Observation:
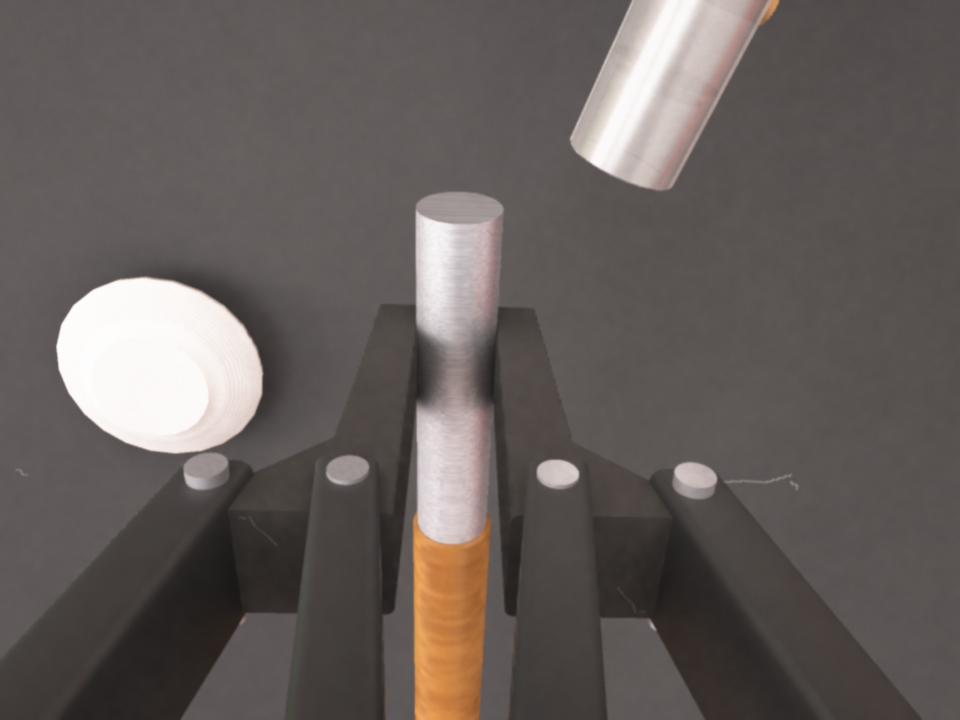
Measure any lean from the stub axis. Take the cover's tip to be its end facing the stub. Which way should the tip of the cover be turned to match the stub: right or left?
Right

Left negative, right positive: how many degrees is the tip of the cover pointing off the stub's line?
-19°

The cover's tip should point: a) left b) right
b

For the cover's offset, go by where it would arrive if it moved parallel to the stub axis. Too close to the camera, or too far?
Too far.

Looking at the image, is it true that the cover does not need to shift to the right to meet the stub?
Yes

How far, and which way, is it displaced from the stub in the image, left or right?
23.2 mm right

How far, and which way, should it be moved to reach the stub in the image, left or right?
23.2 mm left
